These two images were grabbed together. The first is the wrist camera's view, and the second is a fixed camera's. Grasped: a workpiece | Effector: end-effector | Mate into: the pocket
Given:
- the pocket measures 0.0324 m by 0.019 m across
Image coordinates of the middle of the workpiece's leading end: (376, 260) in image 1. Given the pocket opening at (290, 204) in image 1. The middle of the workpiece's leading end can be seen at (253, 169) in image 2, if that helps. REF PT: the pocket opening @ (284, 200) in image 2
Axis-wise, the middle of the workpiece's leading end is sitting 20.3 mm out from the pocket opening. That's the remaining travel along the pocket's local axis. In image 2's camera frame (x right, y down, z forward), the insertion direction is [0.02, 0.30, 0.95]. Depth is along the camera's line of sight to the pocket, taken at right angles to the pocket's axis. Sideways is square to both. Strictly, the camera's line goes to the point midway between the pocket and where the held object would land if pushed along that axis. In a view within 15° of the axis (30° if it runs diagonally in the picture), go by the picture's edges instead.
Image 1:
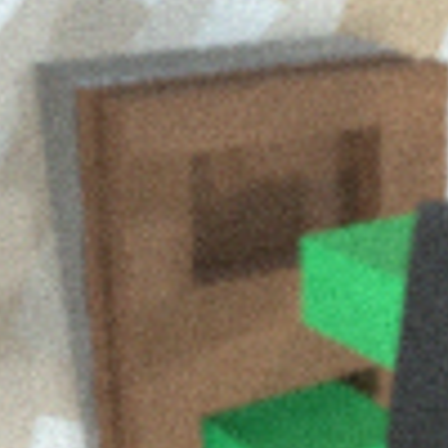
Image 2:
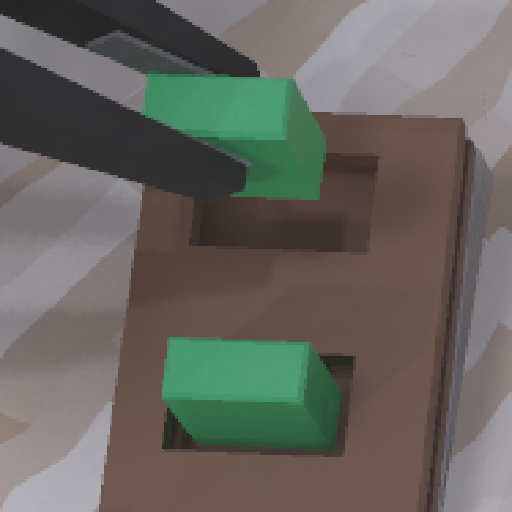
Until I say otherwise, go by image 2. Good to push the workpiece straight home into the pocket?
Yes. It's lined up and straight, so guide it straight in.
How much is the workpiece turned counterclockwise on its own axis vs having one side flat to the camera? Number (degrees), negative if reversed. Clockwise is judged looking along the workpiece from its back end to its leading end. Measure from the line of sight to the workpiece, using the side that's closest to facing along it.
-35
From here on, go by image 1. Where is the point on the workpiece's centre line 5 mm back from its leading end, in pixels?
(401, 270)
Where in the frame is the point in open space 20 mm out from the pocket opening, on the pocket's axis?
(377, 239)
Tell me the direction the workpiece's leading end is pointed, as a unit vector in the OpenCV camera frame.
[-0.61, -0.15, 0.78]
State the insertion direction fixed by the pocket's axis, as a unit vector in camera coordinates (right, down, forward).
[-0.61, -0.15, 0.78]
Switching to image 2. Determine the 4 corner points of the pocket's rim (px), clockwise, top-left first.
(201, 148), (378, 155), (367, 253), (188, 246)
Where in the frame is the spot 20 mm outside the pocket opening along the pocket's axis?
(257, 155)
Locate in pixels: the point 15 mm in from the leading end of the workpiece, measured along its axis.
(232, 133)
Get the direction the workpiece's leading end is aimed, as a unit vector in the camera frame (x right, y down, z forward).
[0.02, 0.29, 0.96]
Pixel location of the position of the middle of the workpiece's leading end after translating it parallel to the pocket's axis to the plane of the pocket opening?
(280, 214)
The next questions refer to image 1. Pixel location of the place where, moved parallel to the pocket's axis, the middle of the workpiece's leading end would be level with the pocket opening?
(289, 223)
